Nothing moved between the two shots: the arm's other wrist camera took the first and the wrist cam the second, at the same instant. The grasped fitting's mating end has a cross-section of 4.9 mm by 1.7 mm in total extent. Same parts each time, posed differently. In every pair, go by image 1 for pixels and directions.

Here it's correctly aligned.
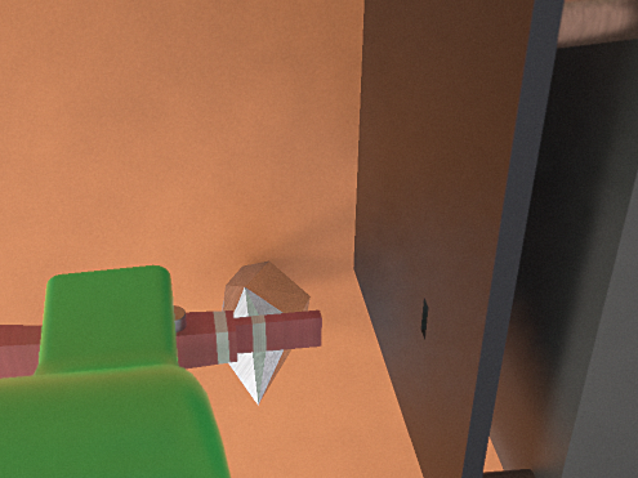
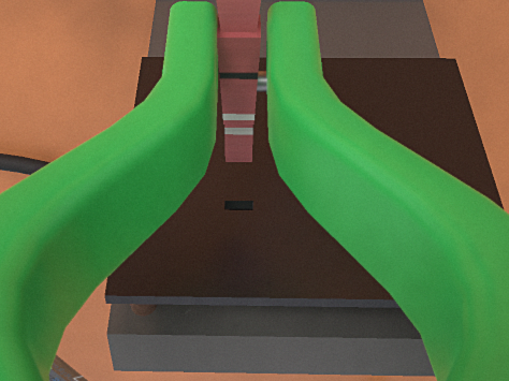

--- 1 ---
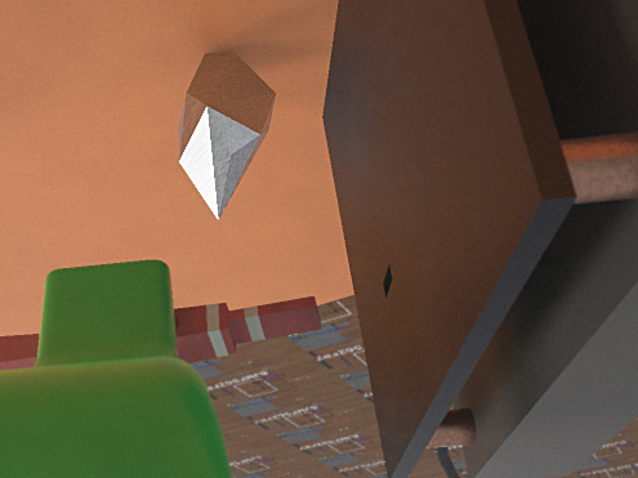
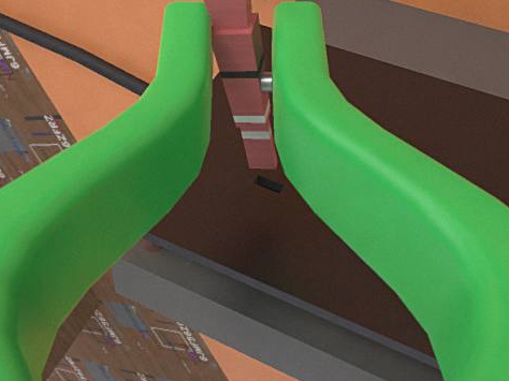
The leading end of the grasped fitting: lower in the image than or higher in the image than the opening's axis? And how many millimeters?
3 mm lower
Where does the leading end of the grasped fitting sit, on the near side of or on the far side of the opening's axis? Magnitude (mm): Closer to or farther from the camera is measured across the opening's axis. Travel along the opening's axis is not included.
2 mm to the near side

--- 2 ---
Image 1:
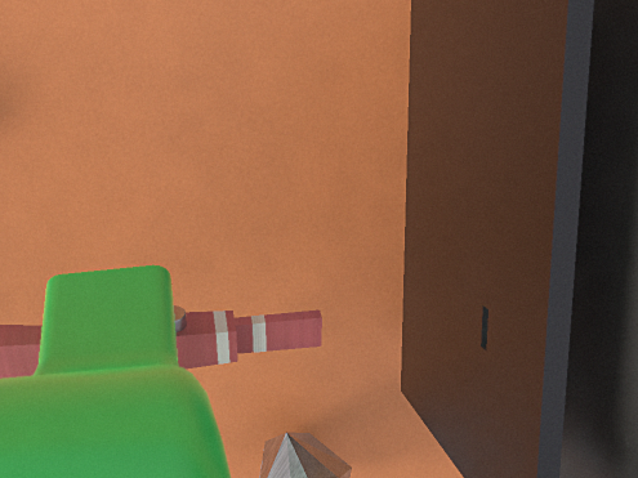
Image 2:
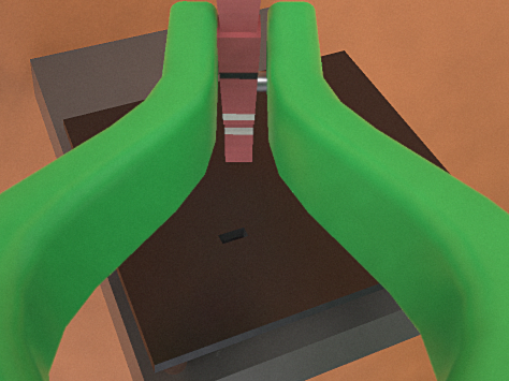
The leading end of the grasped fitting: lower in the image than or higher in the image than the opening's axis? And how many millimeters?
1 mm higher
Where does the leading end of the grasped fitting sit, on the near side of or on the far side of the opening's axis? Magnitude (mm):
1 mm to the far side

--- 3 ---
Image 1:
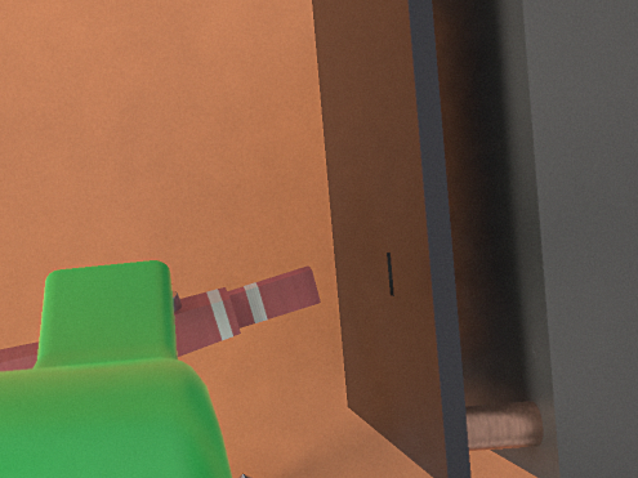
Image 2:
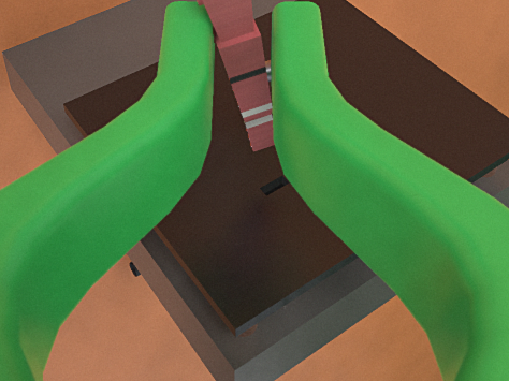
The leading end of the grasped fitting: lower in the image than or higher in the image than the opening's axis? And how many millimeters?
0 mm
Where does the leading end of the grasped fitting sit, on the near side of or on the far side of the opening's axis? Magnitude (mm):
3 mm to the far side

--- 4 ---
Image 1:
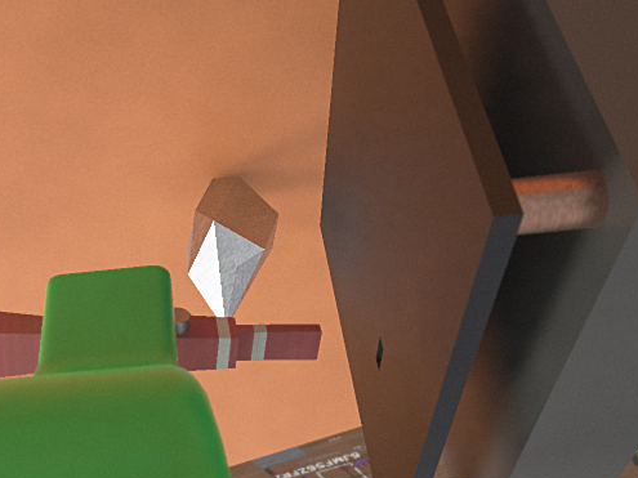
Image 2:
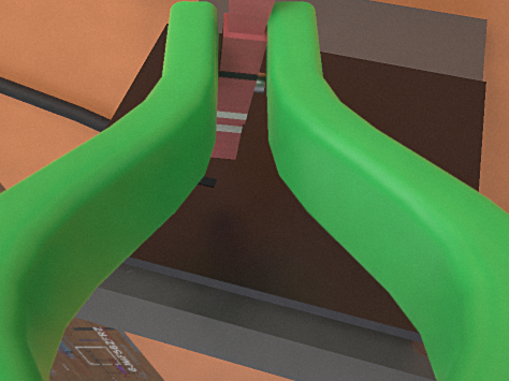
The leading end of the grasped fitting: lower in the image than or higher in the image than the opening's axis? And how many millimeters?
2 mm higher
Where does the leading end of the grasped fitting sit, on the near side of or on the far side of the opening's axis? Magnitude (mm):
4 mm to the near side
